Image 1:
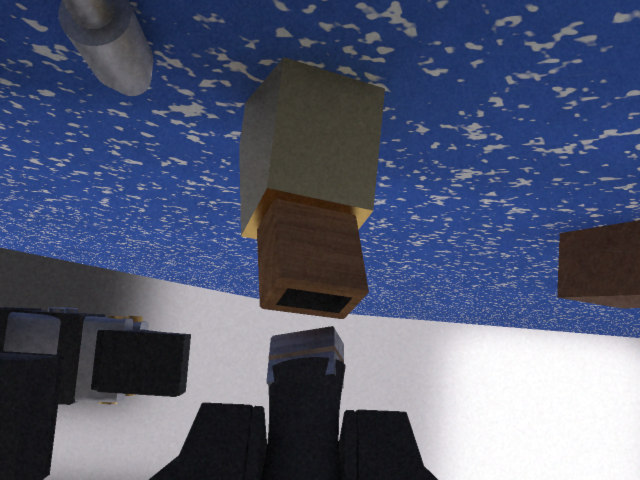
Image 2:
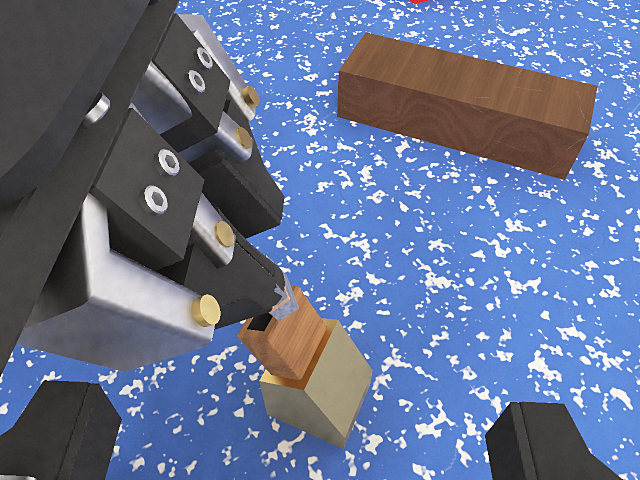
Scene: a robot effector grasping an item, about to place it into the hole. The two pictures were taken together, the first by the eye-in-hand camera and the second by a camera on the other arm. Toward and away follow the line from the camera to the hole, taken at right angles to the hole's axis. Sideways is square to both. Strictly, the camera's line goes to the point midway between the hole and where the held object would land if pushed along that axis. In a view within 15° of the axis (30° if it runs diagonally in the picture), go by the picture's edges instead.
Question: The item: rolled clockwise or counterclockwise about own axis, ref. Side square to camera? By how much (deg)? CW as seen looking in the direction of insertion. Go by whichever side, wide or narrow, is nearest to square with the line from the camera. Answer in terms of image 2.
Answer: Clockwise, 19 degrees
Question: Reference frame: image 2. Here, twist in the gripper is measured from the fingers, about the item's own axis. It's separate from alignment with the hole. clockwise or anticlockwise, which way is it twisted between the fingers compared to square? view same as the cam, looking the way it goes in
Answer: anticlockwise
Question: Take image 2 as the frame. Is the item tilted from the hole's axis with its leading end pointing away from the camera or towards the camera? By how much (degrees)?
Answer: Away, 3 degrees
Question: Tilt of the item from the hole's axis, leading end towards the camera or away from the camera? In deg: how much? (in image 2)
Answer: Away, 3 degrees
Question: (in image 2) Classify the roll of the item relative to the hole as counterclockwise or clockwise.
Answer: Counterclockwise
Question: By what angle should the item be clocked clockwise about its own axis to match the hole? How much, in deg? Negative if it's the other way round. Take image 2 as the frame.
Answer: 43
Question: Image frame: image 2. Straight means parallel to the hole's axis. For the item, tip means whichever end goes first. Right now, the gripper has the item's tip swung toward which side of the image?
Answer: Right
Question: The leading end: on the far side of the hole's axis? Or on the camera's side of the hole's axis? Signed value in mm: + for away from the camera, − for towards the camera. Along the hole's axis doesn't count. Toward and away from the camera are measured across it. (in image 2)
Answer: -5.0
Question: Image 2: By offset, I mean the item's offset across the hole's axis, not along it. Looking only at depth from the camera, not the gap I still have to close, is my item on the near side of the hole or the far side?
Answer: It's on the near side.
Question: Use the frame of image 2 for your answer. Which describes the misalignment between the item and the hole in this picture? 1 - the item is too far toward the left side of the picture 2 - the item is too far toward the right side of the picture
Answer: 2
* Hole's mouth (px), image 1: (314, 301)
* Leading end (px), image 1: (307, 338)
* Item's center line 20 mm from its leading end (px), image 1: (302, 449)
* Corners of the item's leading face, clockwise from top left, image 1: (272, 335), (333, 325), (342, 340), (283, 349)
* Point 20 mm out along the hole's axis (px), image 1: (326, 414)
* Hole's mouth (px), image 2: (267, 309)
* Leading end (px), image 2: (283, 298)
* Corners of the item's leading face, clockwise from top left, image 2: (269, 288), (287, 276), (299, 308), (280, 321)
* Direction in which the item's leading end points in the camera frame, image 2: [0.51, 0.58, 0.63]
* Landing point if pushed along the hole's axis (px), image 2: (291, 307)
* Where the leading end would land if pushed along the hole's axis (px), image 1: (305, 320)
